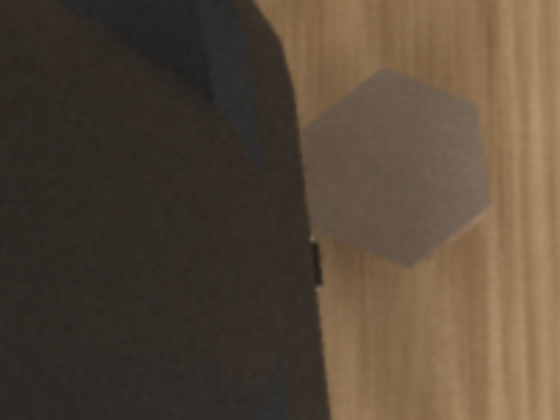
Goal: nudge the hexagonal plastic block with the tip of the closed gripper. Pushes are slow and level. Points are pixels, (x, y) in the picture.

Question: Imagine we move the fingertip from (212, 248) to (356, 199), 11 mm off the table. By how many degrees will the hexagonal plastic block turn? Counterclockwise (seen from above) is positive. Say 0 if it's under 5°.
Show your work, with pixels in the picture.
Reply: In the picture, it goes mostly right.
The center of mass is at (405, 174). Projected to the push's height, it's at (409, 178).
The push's line passes through the center of mass.
Pushing right, through the center of mass, slides it with almost no turn.
Answer: 0
